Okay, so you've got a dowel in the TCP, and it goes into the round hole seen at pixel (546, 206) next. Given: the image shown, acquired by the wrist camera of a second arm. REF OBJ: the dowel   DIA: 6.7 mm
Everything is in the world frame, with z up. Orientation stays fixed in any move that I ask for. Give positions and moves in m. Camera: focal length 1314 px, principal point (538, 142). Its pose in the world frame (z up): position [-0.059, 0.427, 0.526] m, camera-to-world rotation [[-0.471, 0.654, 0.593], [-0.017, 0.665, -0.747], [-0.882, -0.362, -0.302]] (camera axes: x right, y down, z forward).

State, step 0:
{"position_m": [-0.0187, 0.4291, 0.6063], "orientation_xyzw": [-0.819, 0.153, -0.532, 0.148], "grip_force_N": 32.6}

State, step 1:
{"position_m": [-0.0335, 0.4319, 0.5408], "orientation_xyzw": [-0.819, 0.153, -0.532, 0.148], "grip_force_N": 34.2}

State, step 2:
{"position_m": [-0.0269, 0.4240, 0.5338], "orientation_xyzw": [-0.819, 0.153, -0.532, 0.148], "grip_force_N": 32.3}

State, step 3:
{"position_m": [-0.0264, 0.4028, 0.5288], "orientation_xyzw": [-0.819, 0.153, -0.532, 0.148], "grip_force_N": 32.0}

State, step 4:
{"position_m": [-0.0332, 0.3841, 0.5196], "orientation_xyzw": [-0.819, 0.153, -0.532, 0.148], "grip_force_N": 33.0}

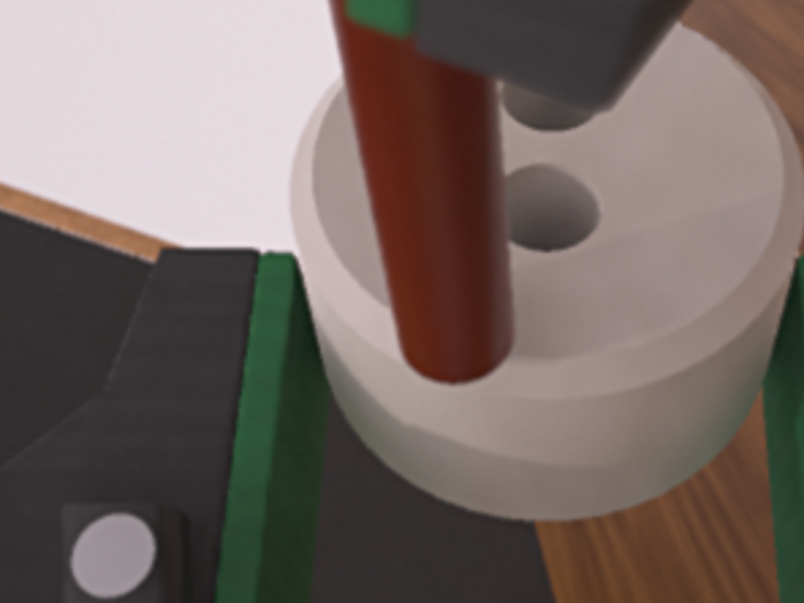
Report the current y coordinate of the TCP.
0.3841
